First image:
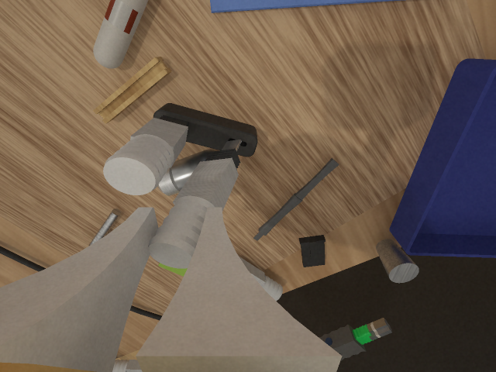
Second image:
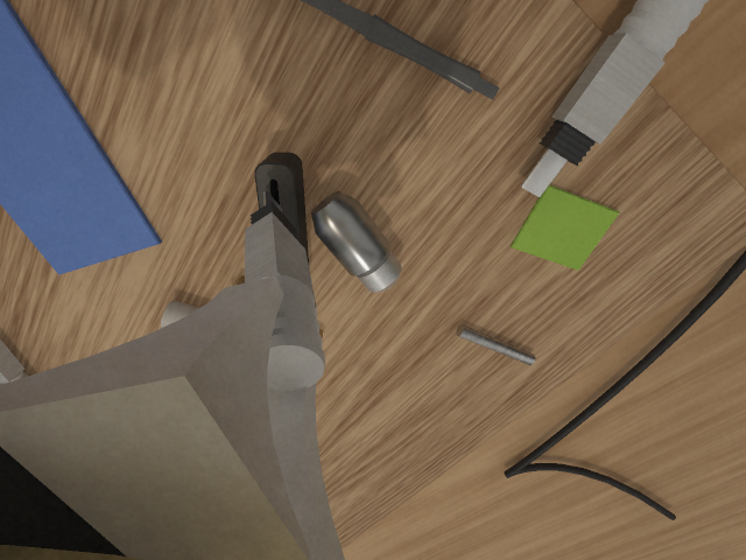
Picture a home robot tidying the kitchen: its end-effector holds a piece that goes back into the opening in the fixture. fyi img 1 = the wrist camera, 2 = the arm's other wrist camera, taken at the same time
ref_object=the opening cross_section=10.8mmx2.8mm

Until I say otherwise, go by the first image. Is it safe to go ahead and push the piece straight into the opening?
Not yet. Swing the piece's back end 12° right and 13° towards the camera, pivoting on its tip. Twist it 31° clockwise, as seen from its back end. Shift the piece 1.9 mm right and 0.8 mm away from the camera. Then slide it straight in.
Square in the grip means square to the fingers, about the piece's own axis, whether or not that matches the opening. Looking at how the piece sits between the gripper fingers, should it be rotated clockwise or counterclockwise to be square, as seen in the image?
Clockwise
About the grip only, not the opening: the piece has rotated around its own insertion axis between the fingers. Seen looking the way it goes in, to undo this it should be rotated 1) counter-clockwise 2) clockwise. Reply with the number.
2
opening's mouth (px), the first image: (237, 142)
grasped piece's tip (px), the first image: (234, 141)
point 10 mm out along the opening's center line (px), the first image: (236, 149)
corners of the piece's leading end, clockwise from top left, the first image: (226, 141), (241, 139), (241, 141), (227, 143)
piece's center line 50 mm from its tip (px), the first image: (199, 203)
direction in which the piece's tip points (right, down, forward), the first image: [0.24, -0.64, 0.73]
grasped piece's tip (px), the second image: (272, 200)
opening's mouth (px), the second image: (274, 194)
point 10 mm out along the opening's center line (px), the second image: (268, 202)
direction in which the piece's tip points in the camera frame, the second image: [-0.24, -0.64, 0.73]
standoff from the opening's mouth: 1.4 mm
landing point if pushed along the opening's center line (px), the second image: (273, 199)
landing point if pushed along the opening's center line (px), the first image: (234, 140)
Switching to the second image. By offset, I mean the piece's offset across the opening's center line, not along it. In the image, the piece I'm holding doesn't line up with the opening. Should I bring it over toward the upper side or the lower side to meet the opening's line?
upper
